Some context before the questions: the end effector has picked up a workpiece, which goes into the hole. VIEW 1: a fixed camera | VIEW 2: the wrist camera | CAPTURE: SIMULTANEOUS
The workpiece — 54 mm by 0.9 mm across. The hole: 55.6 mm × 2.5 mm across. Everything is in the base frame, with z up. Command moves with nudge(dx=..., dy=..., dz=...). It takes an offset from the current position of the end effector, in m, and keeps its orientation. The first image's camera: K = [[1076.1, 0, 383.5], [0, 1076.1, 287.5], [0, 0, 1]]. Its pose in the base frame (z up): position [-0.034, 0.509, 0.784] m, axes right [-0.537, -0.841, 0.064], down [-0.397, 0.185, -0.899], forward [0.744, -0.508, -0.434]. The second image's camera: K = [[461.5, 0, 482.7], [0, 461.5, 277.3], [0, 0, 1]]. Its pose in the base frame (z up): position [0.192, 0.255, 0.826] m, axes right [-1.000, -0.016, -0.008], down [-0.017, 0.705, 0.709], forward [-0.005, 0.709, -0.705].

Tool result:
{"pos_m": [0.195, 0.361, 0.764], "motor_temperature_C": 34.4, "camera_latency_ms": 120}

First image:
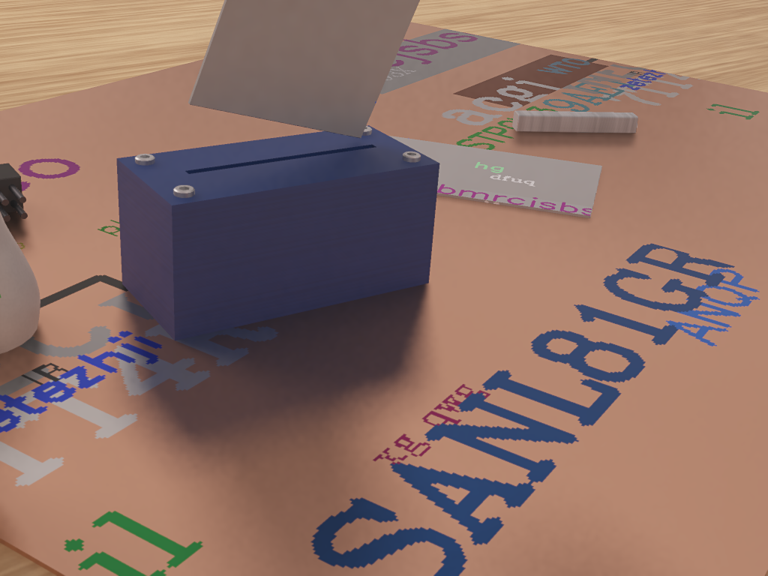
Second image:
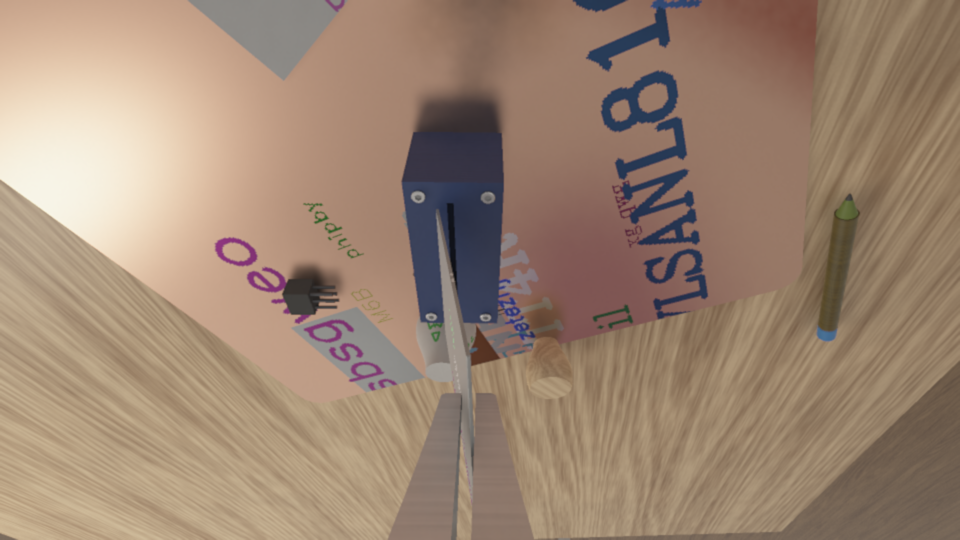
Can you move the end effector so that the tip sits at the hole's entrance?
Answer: nudge(dx=-0.004, dy=0.000, dz=-0.009)
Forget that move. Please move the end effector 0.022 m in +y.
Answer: nudge(dx=0.000, dy=0.022, dz=0.000)
